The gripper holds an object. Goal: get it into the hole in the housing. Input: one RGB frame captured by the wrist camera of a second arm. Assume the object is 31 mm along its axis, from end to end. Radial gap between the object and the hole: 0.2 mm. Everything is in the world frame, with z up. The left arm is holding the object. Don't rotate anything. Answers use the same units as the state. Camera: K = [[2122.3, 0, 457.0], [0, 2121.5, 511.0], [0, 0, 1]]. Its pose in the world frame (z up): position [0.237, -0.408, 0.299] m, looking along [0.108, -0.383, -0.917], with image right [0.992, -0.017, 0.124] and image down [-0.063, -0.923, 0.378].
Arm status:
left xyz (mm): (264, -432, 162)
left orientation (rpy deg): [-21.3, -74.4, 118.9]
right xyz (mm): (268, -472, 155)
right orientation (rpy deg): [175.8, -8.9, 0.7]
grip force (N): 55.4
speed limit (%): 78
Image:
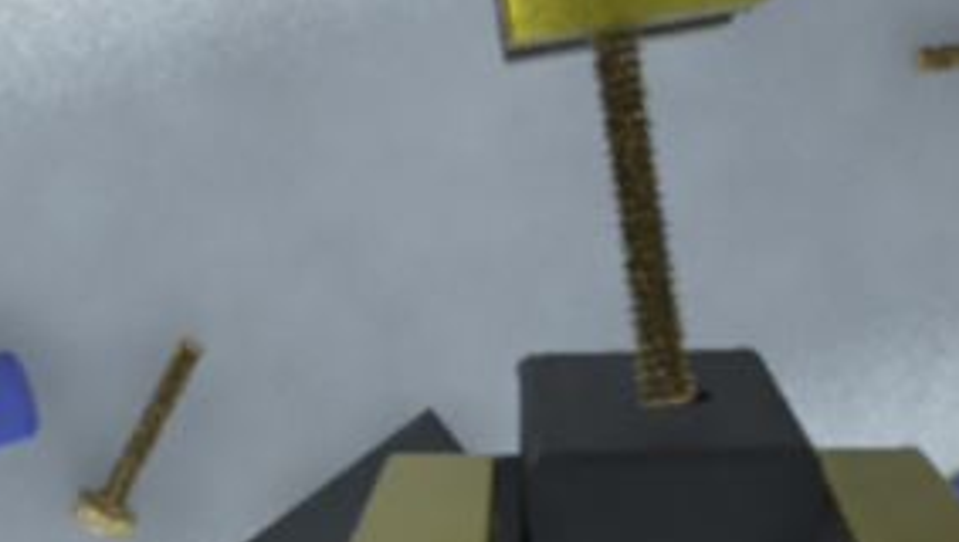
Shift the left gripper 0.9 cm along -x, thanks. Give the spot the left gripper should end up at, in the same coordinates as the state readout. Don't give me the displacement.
(255, -432, 162)
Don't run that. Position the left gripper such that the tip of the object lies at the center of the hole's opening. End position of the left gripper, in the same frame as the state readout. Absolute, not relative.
(267, -434, 154)
